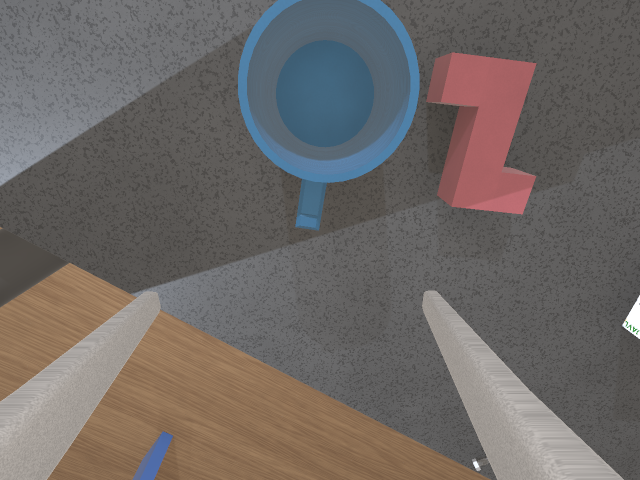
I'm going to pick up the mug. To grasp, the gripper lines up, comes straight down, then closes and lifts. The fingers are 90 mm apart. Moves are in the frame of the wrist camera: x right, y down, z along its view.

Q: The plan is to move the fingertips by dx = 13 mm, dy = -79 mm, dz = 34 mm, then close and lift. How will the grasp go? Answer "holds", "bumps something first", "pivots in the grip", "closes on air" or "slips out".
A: holds

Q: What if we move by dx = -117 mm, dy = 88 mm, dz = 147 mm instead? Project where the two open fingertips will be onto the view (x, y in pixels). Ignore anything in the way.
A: [101, 377] and [215, 377]
